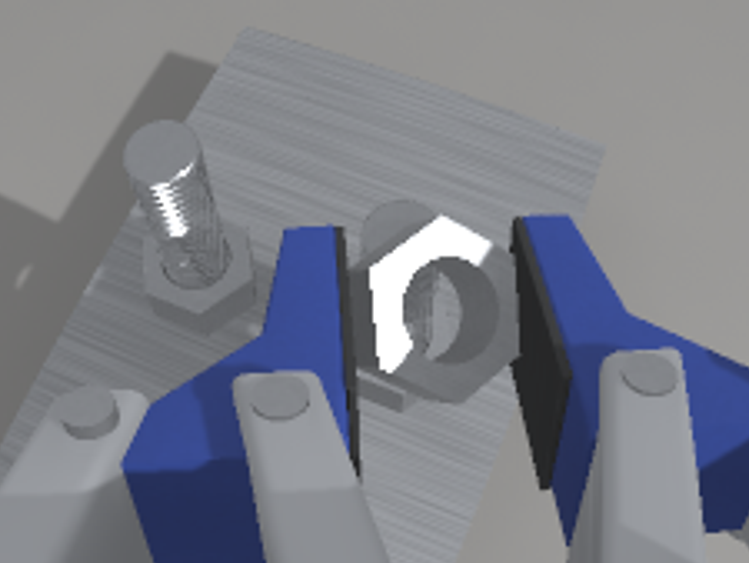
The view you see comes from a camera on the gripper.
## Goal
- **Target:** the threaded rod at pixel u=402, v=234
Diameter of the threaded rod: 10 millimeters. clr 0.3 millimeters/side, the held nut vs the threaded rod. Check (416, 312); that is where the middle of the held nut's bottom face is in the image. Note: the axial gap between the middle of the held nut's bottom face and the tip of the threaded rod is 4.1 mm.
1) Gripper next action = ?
Tilt the held nut's rear end 23° to the left and 20° away from the viewer, pivoting on its leading end. Shift the held nut 2.4 mm to the left and 11.5 mm away from the viewer. Then push it straight on.
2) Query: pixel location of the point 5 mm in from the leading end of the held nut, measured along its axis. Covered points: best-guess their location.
(436, 311)
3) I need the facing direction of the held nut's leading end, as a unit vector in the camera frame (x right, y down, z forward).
[-0.31, -0.01, 0.95]
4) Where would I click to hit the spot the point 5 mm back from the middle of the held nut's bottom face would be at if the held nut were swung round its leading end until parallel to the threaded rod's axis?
(418, 292)
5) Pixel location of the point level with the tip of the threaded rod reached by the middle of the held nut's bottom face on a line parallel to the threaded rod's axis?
(413, 328)
